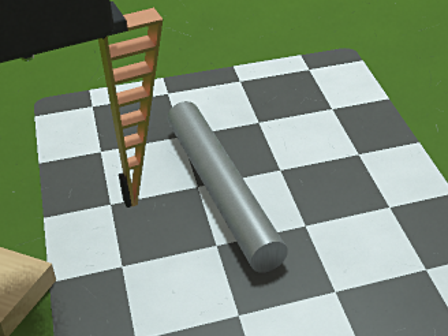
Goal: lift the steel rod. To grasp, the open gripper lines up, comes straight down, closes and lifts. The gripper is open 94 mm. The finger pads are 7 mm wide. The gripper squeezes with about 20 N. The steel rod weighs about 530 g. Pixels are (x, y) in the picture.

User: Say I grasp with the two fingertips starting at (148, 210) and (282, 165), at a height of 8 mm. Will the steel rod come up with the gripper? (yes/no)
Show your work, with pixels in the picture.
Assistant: Way in: clear.
The fingers overlap it by 15 mm from their tips.
Width at the pads: 23 mm
Once gripped, the pads press on it head-on.
Weight: about 530 g
Center of mass: (221, 178), 3 mm horizontally from the middle of where it's gripped
The pads can hold that.
Answer: yes
